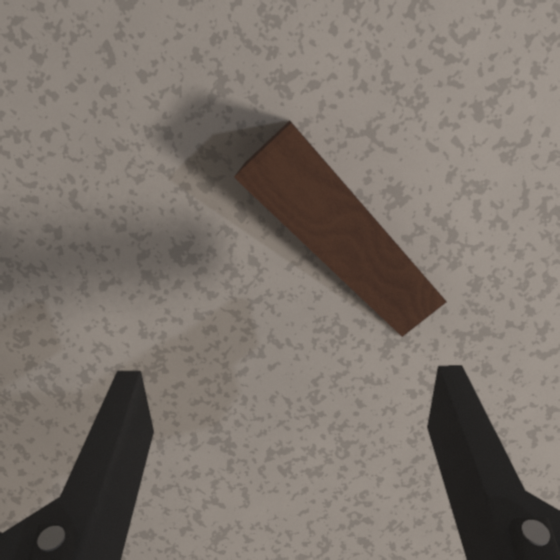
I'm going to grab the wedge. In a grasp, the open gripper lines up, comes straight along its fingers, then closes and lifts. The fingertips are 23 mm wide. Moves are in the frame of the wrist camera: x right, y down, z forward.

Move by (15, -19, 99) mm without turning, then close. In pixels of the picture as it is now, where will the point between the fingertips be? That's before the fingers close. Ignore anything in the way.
(318, 308)

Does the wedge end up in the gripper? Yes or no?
No

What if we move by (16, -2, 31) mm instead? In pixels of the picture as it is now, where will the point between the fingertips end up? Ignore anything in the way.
(336, 373)

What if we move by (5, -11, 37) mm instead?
(301, 342)

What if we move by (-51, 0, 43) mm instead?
(138, 372)

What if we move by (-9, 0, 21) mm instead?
(257, 384)
